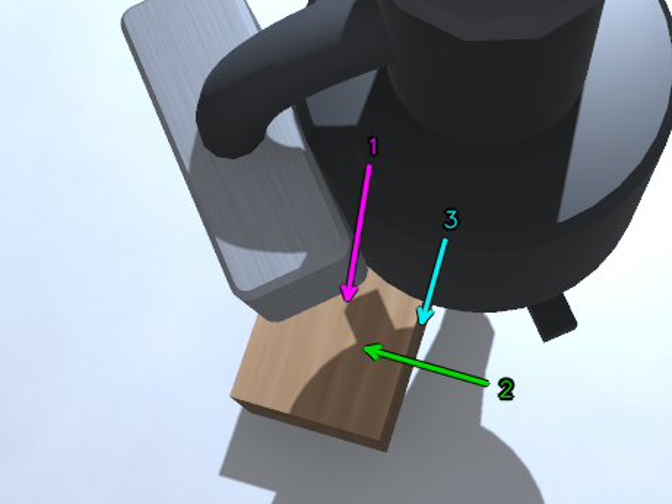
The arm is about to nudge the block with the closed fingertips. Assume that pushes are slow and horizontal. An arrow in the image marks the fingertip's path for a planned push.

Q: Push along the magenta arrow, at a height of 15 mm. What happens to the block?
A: It slides along with almost no turn.
